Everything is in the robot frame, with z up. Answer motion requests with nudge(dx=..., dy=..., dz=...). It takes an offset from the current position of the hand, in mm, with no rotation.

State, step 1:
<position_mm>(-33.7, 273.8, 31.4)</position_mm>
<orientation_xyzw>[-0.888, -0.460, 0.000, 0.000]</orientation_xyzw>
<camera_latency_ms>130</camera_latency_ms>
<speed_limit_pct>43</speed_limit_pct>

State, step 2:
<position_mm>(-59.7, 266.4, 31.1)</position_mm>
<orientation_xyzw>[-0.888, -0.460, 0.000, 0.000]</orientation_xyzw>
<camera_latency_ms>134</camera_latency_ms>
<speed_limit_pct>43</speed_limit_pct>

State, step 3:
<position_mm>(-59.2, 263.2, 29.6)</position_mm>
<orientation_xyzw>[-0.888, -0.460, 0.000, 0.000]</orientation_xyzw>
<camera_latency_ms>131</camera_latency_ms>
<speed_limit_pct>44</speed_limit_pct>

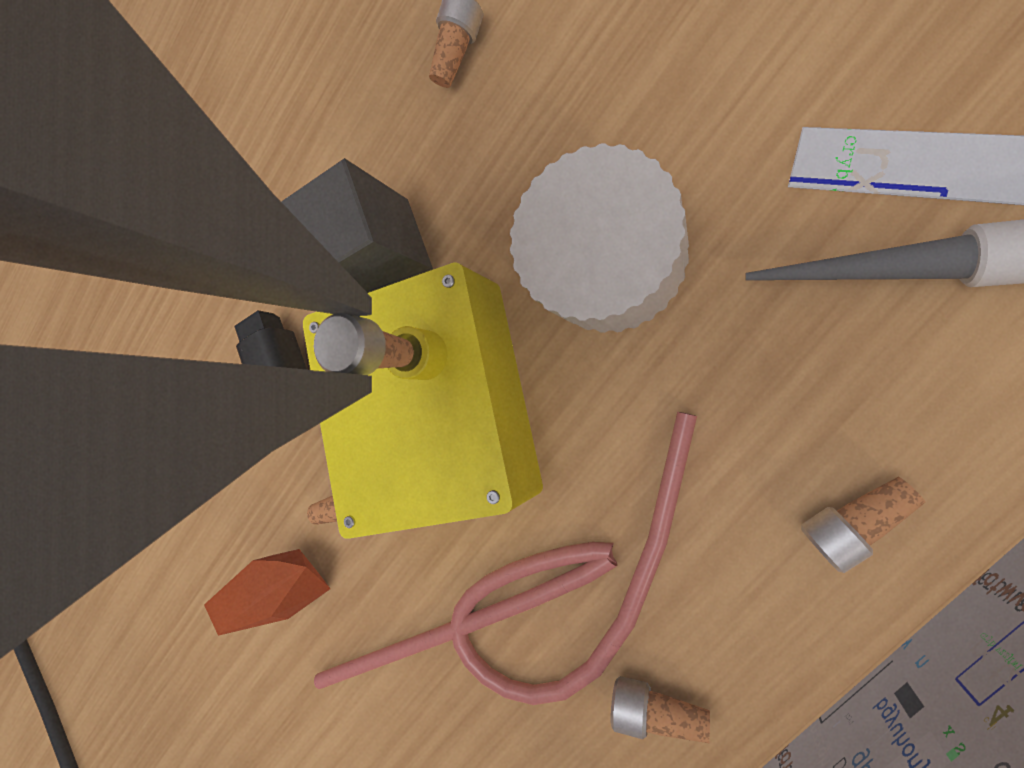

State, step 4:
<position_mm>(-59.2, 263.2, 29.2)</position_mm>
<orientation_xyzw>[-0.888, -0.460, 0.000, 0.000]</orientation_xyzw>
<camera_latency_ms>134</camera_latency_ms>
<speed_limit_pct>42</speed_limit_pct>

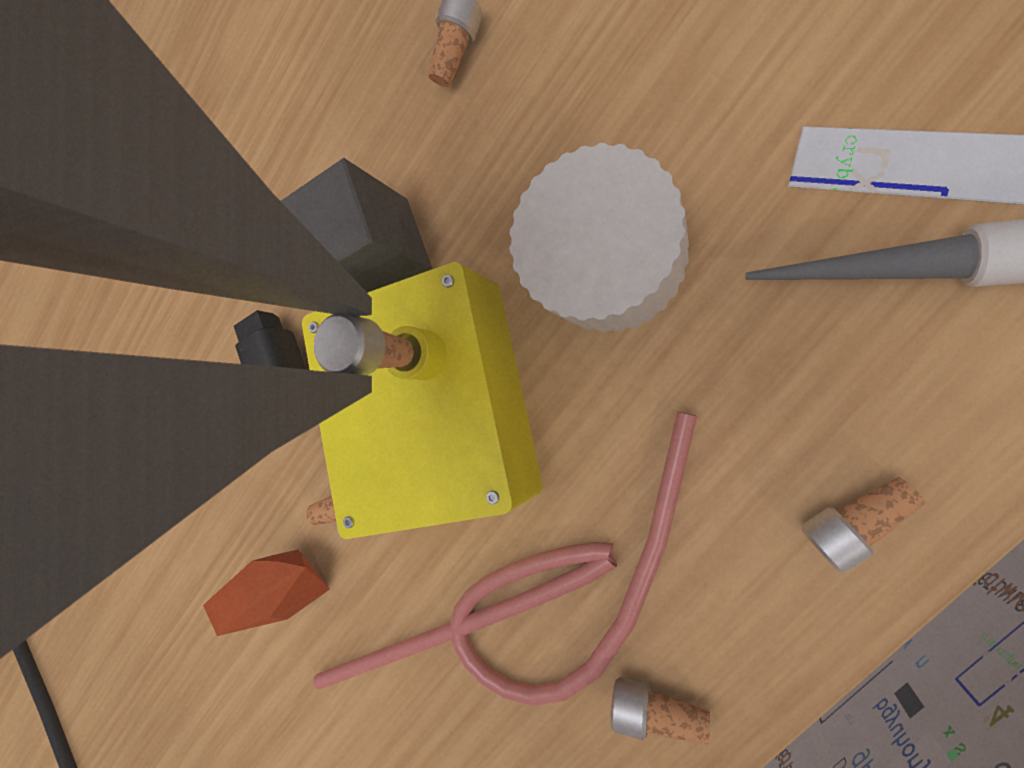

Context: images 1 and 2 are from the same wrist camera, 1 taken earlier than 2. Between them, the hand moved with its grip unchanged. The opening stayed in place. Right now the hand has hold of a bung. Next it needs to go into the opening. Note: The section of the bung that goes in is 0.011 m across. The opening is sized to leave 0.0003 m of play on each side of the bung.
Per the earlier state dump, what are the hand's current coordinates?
(-59.2, 263.2, 29.2)

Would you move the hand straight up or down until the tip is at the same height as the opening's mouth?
nudge(dx=0.0, dy=0.0, dz=-1.8)
